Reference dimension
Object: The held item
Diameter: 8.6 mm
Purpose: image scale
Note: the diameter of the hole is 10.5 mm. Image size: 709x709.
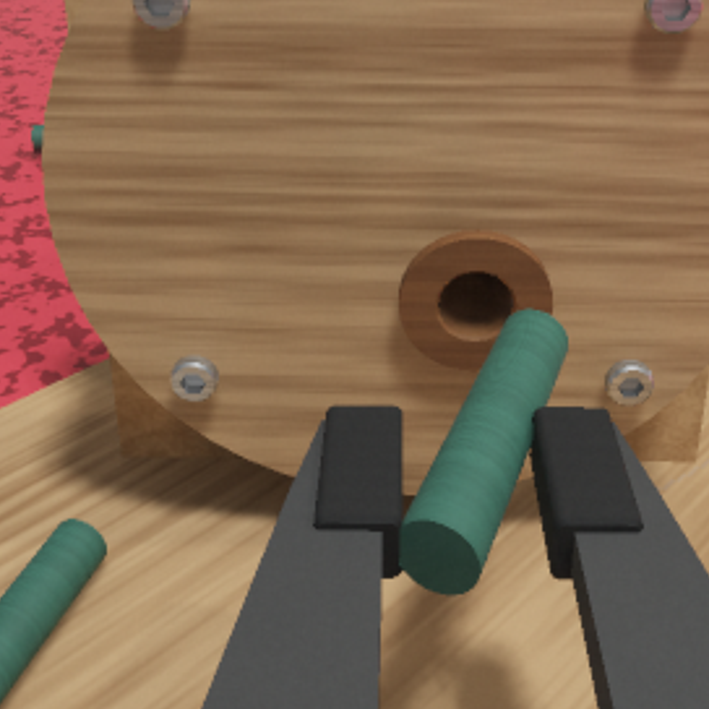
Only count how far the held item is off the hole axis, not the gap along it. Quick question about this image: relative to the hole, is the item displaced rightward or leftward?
It's displaced rightward.
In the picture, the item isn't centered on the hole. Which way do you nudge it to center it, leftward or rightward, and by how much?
Leftward, 7.0 mm
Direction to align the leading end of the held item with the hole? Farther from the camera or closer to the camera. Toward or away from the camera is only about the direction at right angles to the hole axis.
Farther
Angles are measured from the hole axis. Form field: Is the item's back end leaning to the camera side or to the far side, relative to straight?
The back end leans 4° to the camera side.
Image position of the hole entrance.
(475,306)
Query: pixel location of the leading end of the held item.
(535,339)
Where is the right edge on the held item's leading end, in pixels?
(568,340)
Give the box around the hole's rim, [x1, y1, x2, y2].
[438, 274, 513, 338]
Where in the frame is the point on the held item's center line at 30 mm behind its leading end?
(463,498)
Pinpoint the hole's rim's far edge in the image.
(481,337)
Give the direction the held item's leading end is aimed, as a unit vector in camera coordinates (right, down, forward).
[0.36, -0.35, 0.86]
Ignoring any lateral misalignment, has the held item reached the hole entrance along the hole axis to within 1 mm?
No
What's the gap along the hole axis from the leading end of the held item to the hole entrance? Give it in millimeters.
11.6 mm
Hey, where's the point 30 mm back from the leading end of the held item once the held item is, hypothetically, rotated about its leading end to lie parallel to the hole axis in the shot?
(573,514)
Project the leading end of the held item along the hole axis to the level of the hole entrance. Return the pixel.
(524,290)
